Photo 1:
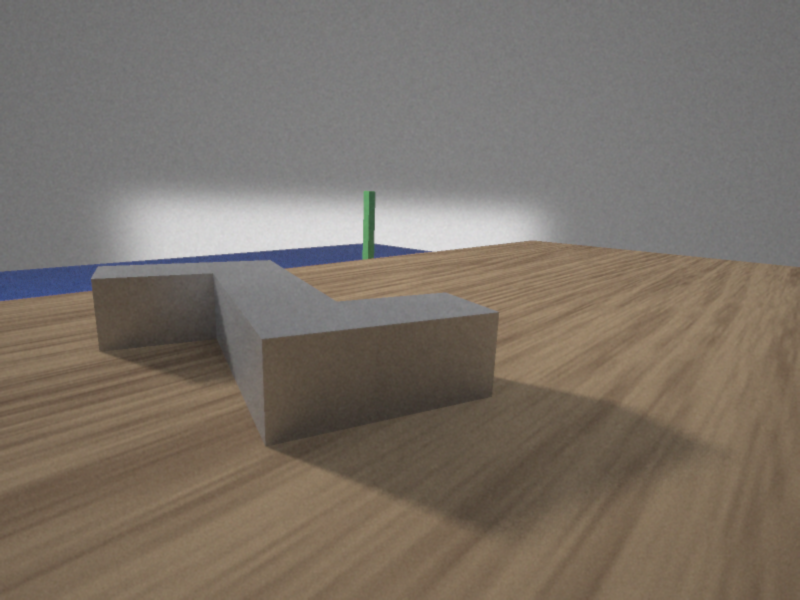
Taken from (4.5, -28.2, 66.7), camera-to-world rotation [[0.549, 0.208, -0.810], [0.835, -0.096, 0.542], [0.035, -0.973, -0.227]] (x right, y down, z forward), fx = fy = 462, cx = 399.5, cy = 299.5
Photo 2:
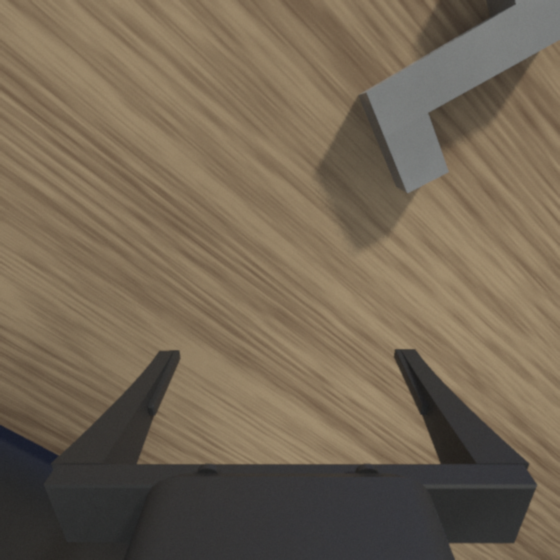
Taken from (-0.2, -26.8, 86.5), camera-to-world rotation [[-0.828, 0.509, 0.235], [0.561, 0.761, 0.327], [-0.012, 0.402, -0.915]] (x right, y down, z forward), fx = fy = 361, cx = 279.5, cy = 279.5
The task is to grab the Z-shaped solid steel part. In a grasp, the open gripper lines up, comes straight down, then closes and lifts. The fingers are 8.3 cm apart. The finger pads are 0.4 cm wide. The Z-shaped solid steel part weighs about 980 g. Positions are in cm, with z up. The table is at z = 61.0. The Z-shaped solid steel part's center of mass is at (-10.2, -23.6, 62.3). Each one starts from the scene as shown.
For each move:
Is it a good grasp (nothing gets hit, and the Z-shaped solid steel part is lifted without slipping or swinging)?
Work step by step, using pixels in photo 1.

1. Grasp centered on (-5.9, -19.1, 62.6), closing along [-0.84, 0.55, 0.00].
Open fingertips: (443, 299) and (478, 382)
Their height above the table: 1.6 cm
Way in: clear.
The fingers overlap it by 0.9 cm from their tips.
They meet a corner or a slope.
That's too steep for friction to hold.
Answer: No

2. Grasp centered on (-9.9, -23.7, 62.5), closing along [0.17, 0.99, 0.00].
Open fingertips: (121, 330) and (386, 310)
Their height above the table: 1.5 cm
Way in: clear.
The fingers overlap it by 1.0 cm from their tips.
Width at the pads: 2.6 cm
Once gripped, the pads press on it about 5° from head-on.
Weight: about 980 g
Center of mass: (268, 322), 0.3 cm horizontally from the middle of where it's gripped
The pads can hold that.
Answer: Yes
